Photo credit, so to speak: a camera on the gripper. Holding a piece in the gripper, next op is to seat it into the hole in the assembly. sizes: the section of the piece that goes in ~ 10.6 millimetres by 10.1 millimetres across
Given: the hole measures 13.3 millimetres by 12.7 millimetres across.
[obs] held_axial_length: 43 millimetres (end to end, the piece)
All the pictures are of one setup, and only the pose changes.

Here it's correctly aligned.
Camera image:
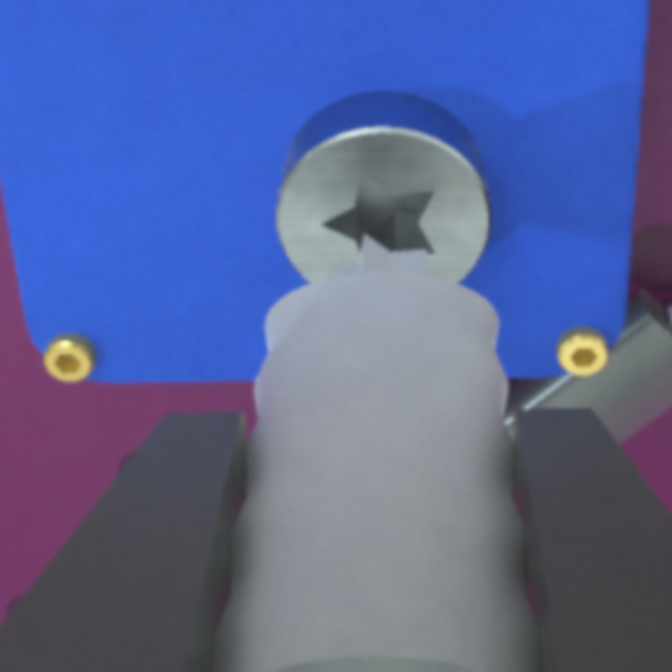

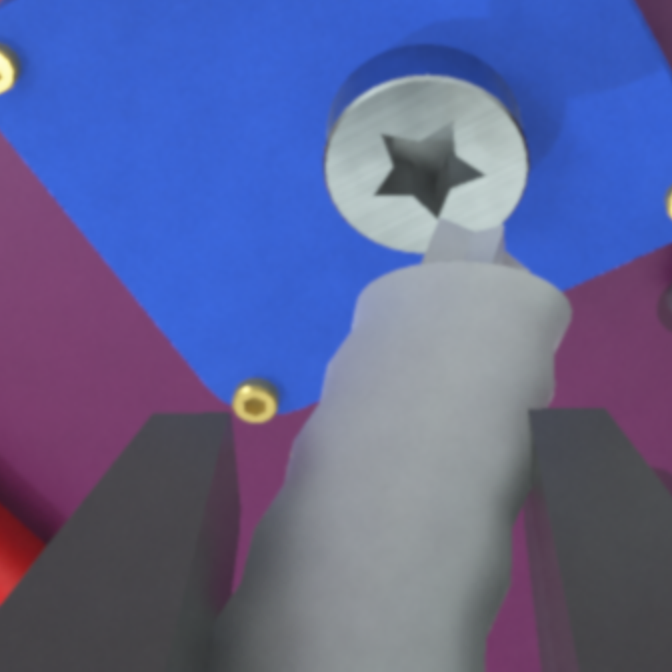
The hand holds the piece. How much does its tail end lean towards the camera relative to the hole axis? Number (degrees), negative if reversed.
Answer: -9

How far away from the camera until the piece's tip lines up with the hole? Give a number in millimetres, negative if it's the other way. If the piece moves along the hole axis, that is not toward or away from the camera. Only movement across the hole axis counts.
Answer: 0.7

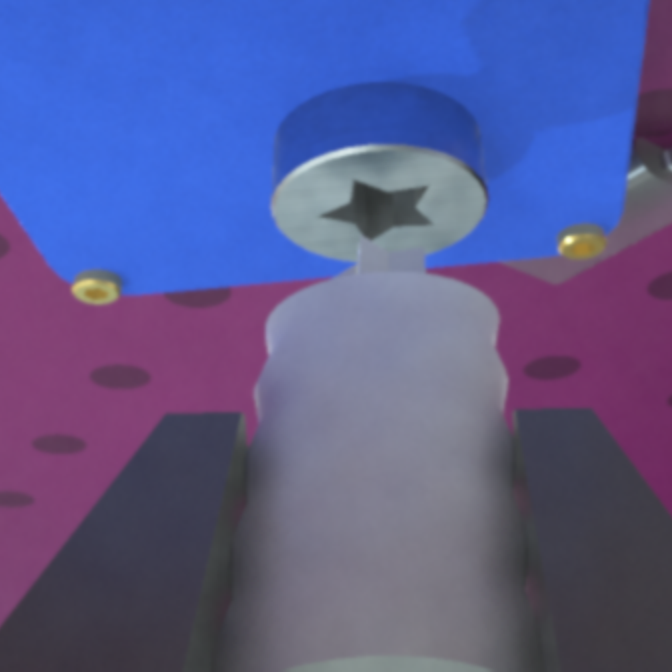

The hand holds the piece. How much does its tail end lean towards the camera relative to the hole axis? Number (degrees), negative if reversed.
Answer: 24

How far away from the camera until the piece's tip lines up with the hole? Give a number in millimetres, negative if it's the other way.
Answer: 2.0

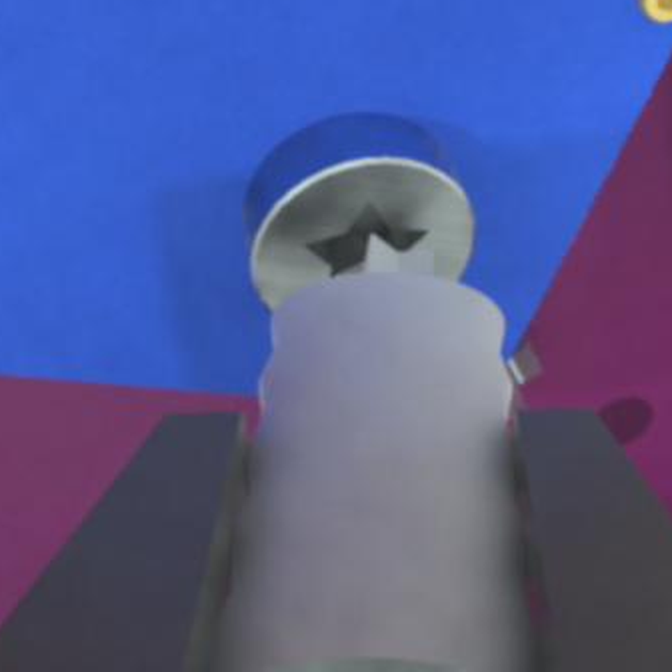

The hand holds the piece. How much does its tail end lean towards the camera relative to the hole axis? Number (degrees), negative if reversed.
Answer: 8

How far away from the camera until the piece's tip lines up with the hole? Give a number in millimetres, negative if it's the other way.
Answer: -1.0

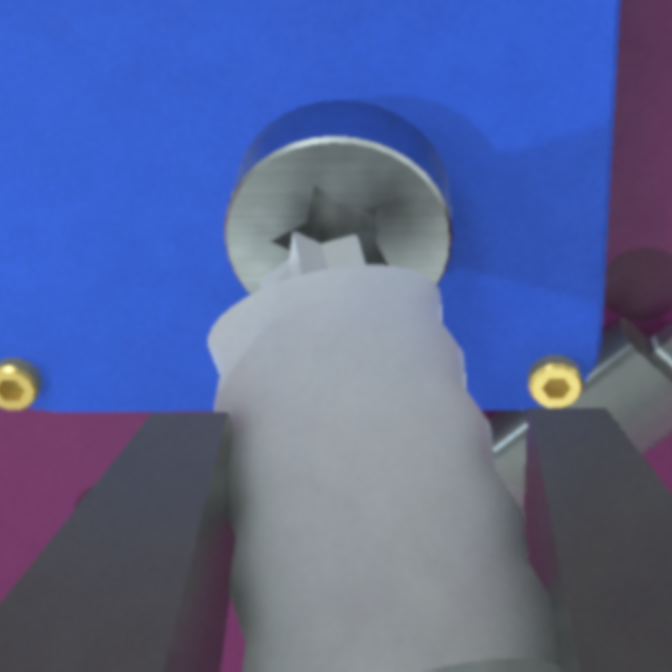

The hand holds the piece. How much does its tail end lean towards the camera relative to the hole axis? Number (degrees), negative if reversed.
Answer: -4

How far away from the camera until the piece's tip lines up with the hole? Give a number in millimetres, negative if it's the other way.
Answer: -1.1

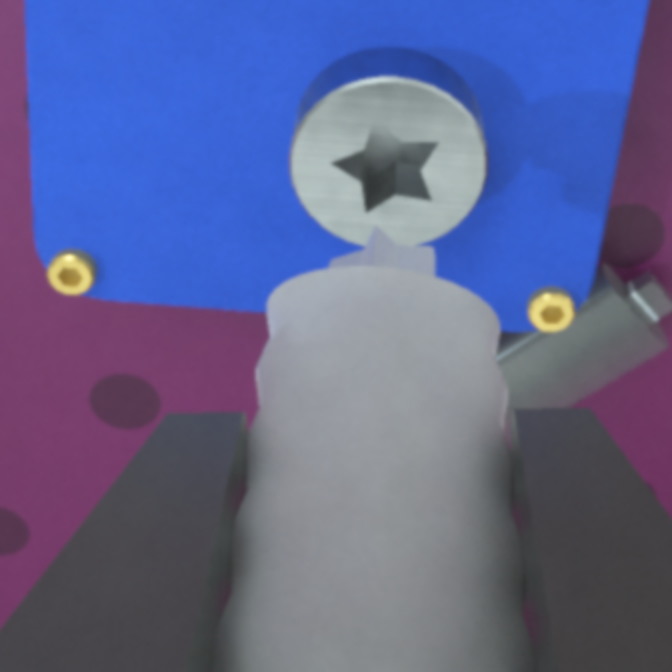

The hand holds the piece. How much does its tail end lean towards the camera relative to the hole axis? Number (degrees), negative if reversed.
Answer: -3

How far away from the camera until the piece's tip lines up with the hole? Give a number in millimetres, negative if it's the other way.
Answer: 0.6

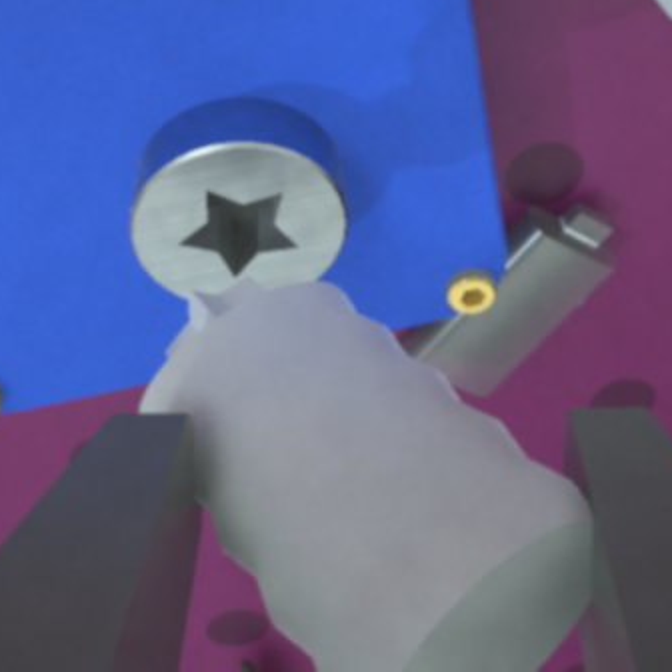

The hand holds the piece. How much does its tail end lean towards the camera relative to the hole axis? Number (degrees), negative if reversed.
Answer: 16

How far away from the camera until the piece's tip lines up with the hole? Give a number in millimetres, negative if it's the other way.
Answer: -0.6

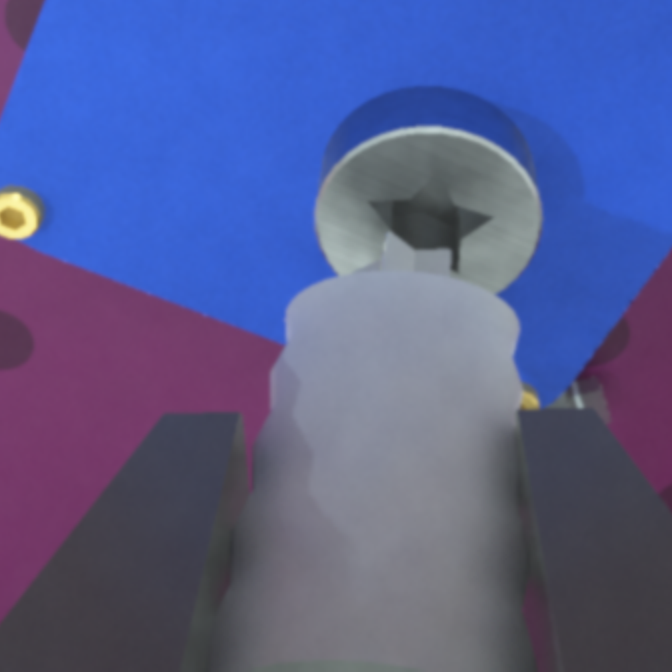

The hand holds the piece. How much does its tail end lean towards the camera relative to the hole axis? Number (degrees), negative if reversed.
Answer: 2

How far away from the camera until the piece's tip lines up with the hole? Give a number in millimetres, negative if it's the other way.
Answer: -2.7
